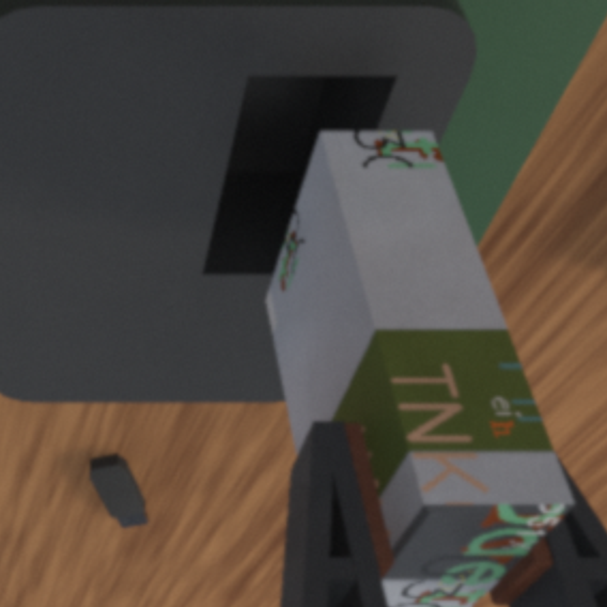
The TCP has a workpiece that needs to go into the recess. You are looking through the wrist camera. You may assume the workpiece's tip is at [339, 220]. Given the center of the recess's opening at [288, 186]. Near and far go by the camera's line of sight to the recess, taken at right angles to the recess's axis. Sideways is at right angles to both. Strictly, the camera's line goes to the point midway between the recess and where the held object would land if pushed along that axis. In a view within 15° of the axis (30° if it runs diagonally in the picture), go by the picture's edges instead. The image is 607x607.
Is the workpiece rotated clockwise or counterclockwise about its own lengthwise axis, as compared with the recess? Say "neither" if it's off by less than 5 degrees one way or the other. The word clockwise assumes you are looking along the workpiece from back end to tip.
neither

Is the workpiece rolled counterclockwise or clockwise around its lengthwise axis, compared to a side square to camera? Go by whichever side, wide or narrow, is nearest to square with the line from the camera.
Clockwise
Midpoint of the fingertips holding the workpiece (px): [407, 446]
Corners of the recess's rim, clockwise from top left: [248, 75], [397, 75], [321, 274], [202, 274]
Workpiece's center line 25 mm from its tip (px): [367, 322]
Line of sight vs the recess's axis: 42 degrees
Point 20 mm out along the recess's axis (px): [306, 260]
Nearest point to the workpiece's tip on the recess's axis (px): [299, 228]
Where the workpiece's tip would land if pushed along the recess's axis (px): [328, 178]
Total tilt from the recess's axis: 0 degrees
